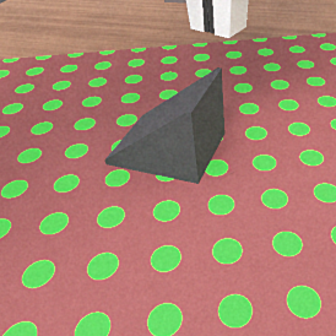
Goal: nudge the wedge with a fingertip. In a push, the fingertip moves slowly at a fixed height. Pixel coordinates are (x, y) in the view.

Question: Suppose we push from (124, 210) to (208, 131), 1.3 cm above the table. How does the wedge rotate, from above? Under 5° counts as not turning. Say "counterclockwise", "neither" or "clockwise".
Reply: counterclockwise
